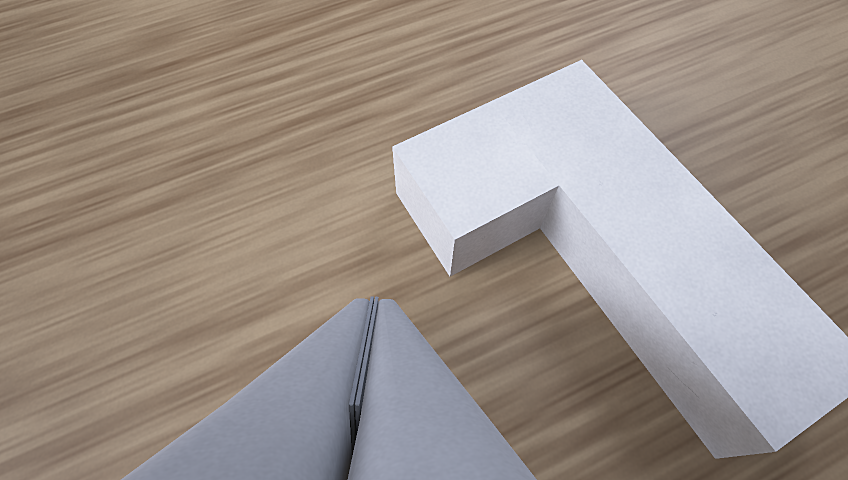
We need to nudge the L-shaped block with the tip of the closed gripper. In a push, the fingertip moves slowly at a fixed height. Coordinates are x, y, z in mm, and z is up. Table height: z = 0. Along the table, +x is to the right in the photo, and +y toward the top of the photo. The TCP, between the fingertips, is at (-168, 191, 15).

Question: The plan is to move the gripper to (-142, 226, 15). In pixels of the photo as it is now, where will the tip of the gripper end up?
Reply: (492, 179)

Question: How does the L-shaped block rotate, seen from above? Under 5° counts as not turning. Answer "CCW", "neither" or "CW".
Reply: CW

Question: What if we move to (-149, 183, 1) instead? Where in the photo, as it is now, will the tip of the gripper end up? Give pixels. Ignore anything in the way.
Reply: (467, 381)

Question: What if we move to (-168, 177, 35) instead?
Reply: (360, 375)

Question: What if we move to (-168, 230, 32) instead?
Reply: (376, 120)
